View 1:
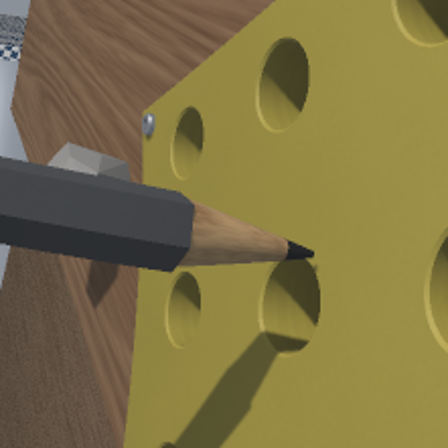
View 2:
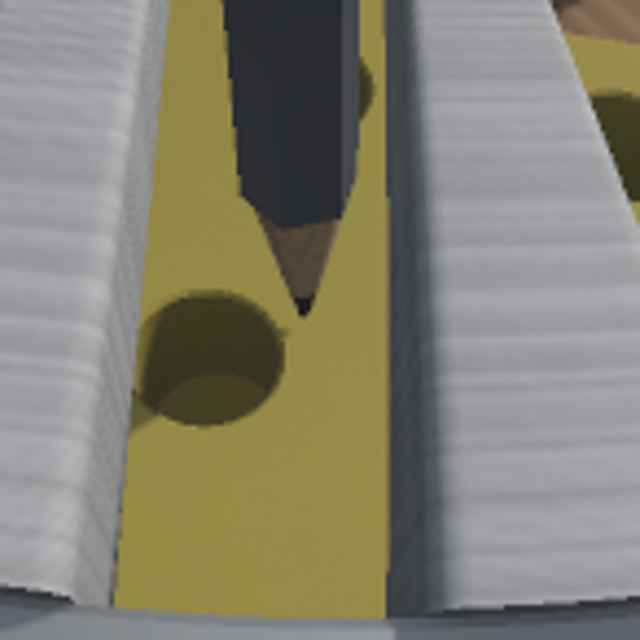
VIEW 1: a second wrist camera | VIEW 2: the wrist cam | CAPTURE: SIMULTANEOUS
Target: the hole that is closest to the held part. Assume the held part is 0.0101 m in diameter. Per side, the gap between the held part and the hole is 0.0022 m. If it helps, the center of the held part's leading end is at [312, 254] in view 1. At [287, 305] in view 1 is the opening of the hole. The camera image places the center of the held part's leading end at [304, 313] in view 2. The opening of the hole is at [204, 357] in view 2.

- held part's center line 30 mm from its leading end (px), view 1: [111, 220]
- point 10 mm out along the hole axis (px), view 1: [232, 304]
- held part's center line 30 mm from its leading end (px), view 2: [296, 118]
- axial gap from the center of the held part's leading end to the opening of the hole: 0.19 cm
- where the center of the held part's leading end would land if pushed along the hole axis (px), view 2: [304, 321]
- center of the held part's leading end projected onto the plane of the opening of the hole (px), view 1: [322, 255]

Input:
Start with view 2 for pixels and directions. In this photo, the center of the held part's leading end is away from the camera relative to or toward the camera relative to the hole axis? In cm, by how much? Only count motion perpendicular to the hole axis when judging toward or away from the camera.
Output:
away, 0.31 cm

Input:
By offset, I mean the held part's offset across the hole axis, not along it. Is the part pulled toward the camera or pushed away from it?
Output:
pushed

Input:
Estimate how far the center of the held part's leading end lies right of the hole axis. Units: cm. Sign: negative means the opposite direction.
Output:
0.98

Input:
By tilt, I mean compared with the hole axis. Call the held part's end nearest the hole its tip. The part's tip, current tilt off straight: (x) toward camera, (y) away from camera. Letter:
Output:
x
